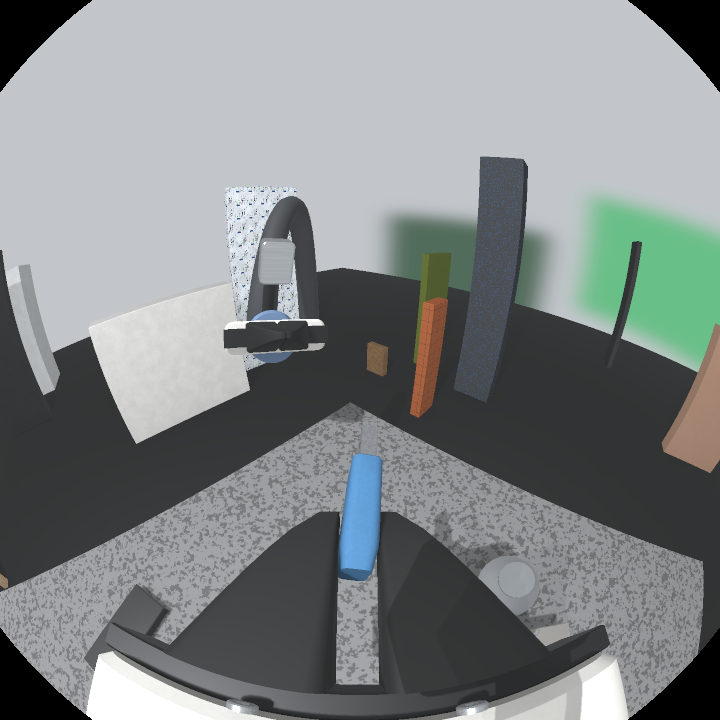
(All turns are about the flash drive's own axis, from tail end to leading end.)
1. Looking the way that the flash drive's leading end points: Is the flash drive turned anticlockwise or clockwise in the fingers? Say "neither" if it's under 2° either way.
clockwise
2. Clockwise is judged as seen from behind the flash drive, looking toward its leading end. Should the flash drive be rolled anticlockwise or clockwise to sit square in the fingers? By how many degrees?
9° anticlockwise
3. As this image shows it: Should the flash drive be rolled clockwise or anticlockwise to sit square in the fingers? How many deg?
9° anticlockwise
